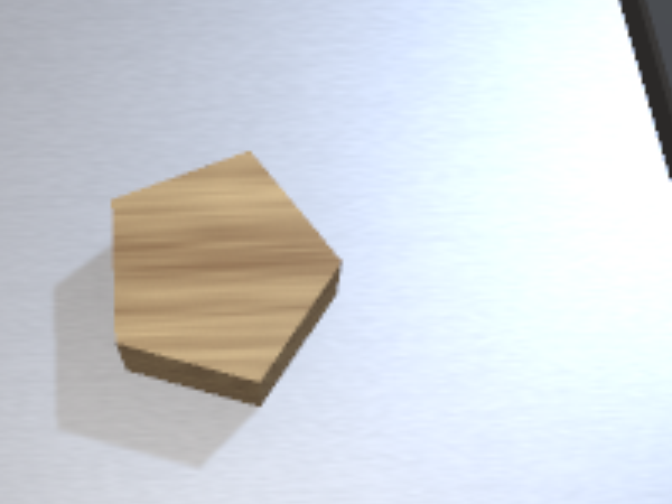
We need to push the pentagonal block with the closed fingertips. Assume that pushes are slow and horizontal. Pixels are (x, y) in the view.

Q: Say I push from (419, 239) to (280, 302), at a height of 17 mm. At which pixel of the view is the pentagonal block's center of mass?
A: (217, 283)

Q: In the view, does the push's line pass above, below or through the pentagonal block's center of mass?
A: Below it

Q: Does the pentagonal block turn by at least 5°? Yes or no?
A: Yes
